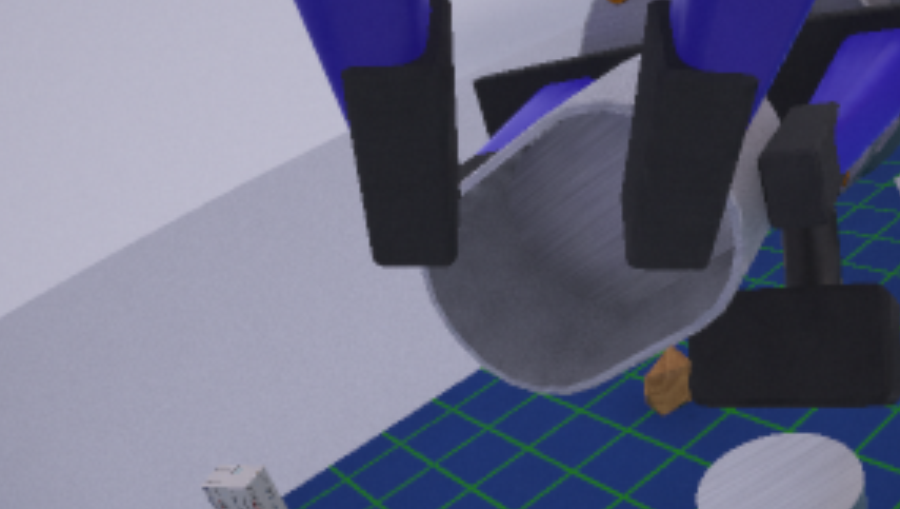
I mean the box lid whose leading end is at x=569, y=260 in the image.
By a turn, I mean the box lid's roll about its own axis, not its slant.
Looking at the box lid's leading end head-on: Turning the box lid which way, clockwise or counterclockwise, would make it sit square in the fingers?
clockwise
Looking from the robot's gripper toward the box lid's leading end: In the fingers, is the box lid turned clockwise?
yes
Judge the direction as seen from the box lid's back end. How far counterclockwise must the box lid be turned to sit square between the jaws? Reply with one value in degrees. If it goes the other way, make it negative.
25
